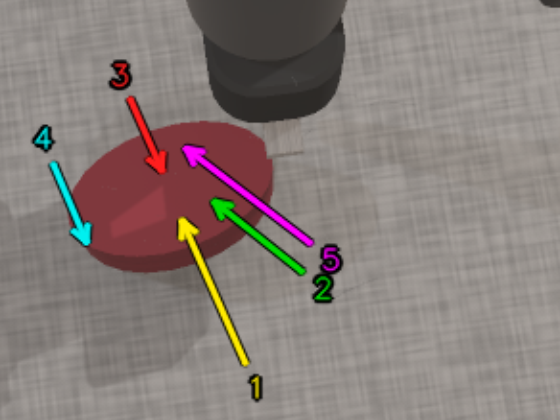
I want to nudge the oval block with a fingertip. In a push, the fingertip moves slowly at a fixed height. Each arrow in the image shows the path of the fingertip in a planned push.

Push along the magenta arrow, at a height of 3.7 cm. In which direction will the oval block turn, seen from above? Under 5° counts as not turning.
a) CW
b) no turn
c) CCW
c
